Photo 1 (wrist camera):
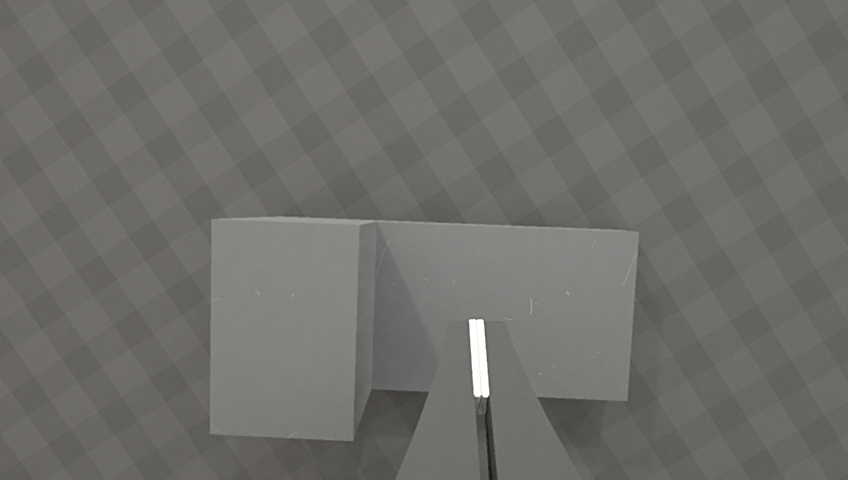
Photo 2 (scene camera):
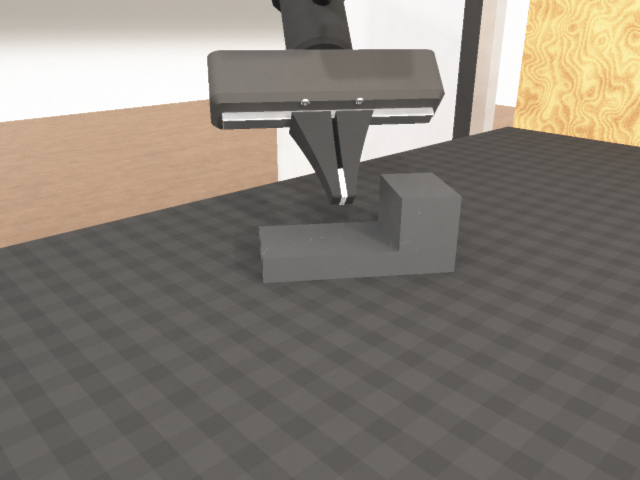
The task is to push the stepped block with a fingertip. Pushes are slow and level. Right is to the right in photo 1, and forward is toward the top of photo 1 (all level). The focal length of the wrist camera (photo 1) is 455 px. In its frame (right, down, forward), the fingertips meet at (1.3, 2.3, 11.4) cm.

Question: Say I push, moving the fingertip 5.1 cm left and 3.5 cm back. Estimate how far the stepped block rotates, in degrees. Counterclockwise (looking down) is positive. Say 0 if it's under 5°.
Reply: -20

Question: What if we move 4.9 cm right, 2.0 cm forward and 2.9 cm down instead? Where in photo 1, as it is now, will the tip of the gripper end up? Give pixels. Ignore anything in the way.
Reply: (627, 242)

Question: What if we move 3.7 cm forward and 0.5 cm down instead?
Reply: (473, 182)

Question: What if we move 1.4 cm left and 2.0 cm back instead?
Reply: (418, 407)
